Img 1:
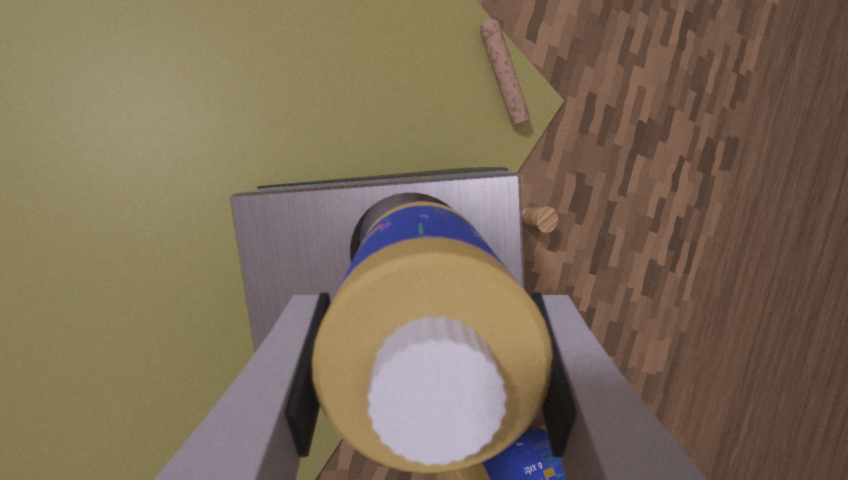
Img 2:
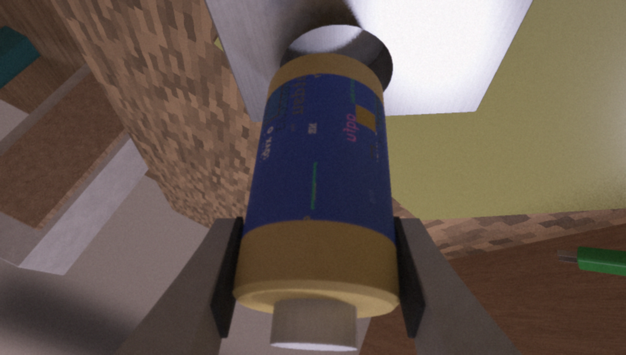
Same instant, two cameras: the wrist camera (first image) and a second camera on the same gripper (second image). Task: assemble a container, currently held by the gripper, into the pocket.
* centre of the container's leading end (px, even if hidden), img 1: x=422, y=263
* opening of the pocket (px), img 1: x=411, y=253
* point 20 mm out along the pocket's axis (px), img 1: x=409, y=263
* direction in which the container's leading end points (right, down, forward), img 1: [-0.05, -0.21, 0.98]
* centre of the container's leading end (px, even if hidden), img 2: x=325, y=98
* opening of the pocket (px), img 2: x=336, y=76
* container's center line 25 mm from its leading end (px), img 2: x=323, y=138
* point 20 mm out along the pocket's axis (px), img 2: x=337, y=105
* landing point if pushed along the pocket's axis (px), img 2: x=325, y=74
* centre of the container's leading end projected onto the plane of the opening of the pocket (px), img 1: x=422, y=255
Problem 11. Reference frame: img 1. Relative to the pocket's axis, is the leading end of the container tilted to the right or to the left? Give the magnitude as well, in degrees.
left, 2.7 deg
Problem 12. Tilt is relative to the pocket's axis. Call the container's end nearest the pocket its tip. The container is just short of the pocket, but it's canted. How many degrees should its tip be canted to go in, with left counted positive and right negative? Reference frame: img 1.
-2.7°
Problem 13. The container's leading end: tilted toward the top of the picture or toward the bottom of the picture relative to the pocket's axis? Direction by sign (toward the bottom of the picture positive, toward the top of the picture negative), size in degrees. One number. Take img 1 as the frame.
-1.2
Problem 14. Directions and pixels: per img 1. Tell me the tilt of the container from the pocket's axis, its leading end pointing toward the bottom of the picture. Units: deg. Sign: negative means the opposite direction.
-1.2
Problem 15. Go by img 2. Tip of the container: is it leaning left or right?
Right.
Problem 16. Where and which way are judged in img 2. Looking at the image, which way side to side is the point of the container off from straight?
Right
